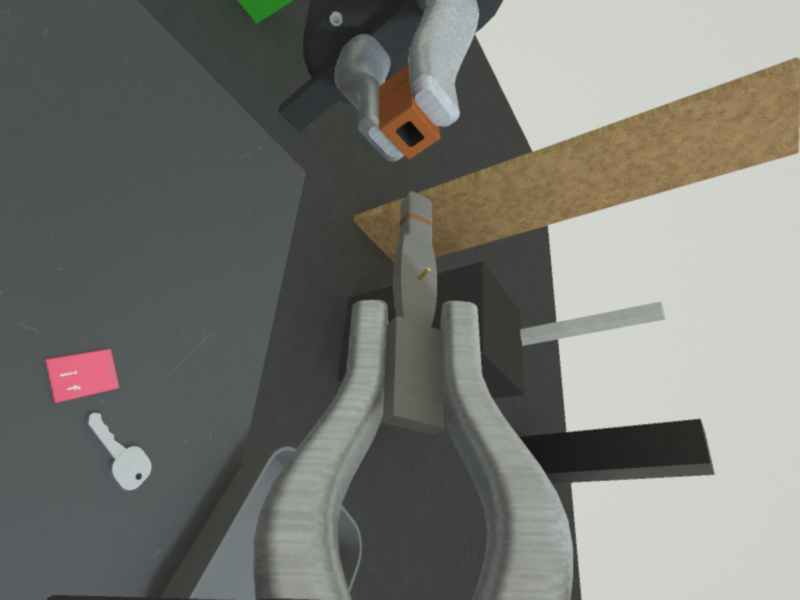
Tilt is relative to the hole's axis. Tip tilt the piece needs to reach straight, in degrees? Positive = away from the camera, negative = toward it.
+4°
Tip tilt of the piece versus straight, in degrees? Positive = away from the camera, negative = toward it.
-4°
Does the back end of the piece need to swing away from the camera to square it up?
No
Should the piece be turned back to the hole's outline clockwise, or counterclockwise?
clockwise
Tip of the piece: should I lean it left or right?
Left.
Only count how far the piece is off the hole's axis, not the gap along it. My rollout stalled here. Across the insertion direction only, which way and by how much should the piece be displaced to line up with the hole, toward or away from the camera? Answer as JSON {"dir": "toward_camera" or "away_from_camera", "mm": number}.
{"dir": "toward_camera", "mm": 6}
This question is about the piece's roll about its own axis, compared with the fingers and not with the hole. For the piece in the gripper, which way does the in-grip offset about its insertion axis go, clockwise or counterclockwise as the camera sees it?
clockwise
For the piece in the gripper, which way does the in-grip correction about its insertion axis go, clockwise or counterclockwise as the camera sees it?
counterclockwise
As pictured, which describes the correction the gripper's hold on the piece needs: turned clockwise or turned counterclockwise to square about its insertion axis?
It needs to be turned counterclockwise.
